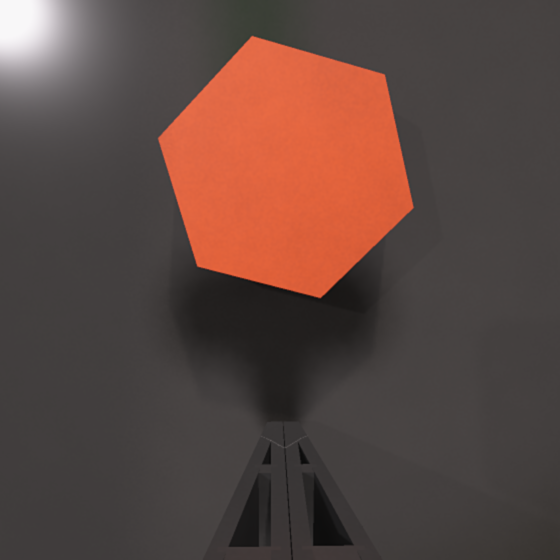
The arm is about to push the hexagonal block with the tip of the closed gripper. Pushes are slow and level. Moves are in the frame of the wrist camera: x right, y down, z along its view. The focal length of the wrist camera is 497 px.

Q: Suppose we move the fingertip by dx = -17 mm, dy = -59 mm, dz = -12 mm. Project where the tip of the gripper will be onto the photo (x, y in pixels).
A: (207, 207)

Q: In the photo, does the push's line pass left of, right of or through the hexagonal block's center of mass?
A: Left of it

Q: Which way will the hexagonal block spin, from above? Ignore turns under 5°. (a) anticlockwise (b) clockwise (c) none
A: b

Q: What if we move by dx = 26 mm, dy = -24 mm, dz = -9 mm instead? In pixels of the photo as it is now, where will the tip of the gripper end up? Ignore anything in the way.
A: (394, 356)
